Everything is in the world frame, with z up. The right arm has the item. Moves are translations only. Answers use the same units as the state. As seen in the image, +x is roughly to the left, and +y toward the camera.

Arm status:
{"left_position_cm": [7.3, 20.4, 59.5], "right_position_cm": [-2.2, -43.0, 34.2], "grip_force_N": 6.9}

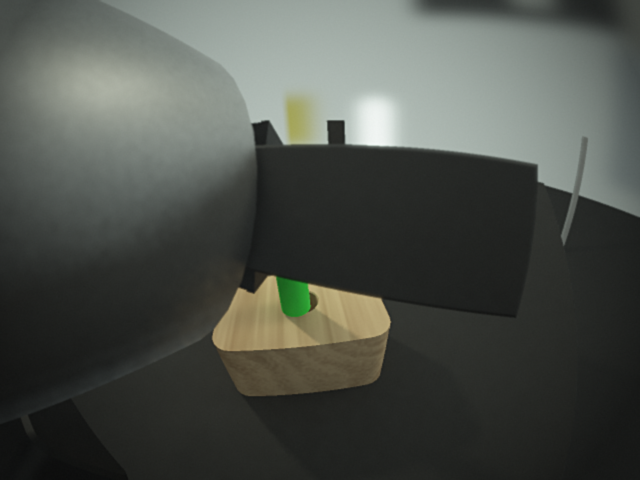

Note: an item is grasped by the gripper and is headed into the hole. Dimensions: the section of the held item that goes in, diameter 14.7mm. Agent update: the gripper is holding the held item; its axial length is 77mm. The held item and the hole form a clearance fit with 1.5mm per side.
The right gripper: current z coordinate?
34.2 cm
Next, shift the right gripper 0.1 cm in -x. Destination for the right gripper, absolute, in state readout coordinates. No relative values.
[-2.3, -43.0, 34.2]
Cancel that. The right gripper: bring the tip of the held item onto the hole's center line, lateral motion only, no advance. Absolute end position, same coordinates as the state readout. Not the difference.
[-2.5, -43.6, 34.2]
